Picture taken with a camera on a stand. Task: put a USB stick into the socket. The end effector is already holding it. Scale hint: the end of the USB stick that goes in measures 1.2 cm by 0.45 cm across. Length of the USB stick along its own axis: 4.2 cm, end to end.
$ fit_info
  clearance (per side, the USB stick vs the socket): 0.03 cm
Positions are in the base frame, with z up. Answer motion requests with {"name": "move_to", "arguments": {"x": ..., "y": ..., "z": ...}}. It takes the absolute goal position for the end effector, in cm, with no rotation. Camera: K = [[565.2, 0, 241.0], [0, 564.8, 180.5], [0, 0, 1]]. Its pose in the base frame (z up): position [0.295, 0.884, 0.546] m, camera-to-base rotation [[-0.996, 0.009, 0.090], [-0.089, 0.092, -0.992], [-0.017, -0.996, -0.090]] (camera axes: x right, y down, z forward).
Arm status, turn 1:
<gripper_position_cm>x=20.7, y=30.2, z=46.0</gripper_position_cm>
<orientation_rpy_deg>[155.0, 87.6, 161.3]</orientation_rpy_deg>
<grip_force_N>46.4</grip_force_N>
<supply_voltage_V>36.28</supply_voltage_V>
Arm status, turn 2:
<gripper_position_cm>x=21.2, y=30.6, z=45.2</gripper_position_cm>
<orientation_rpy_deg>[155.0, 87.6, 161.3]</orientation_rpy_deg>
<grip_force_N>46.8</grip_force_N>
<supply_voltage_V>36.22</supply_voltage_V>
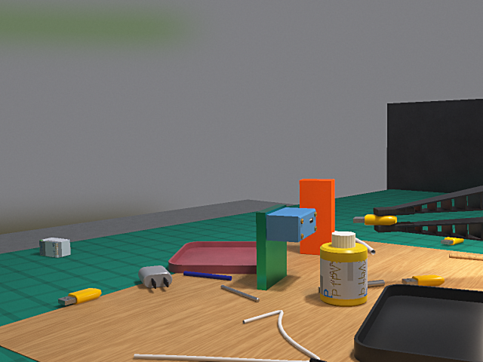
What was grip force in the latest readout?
46.8 N
